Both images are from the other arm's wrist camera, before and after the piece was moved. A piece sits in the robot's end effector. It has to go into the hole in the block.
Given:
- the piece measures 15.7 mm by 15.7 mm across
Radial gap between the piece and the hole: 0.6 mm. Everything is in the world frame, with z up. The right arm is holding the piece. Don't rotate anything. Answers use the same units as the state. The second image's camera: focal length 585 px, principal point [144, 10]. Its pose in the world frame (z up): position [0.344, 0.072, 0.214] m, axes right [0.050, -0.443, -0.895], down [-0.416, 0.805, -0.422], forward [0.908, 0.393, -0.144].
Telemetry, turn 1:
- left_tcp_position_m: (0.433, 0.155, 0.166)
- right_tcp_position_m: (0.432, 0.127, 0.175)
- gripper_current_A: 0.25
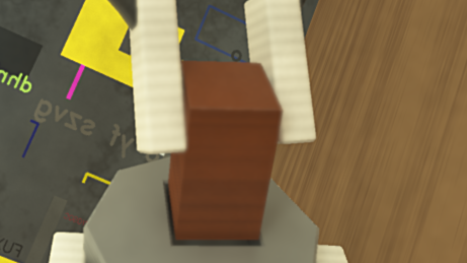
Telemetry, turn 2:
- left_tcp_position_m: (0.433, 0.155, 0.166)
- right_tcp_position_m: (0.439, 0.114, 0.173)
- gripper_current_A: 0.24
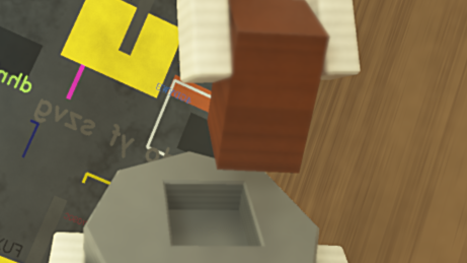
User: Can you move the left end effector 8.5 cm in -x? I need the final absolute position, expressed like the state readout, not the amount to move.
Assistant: (0.348, 0.155, 0.166)
